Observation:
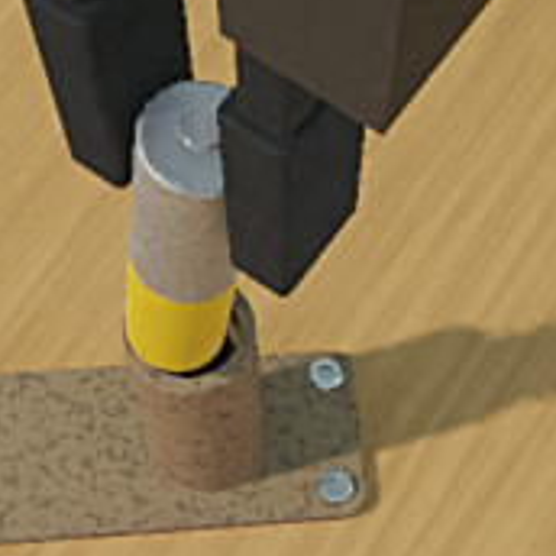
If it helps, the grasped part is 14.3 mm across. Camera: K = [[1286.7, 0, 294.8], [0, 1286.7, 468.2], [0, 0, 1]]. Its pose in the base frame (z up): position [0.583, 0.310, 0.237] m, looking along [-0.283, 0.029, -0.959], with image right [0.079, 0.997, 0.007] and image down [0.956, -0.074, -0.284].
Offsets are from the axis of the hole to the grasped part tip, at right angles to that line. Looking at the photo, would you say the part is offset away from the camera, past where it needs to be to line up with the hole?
No
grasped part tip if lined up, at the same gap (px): [185, 311]
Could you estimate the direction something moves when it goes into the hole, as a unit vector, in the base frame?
[0.00, 0.00, -1.00]
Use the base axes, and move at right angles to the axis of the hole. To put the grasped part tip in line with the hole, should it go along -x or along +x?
-x
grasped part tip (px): [175, 326]
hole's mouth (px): [189, 330]
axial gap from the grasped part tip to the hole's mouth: 7 mm
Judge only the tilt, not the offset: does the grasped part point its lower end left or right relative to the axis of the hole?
left
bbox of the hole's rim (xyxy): [138, 283, 239, 377]
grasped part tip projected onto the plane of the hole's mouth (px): [179, 344]
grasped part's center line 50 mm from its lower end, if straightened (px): [136, 142]
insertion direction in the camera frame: [-0.01, 0.28, 0.96]
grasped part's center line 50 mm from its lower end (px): [203, 135]
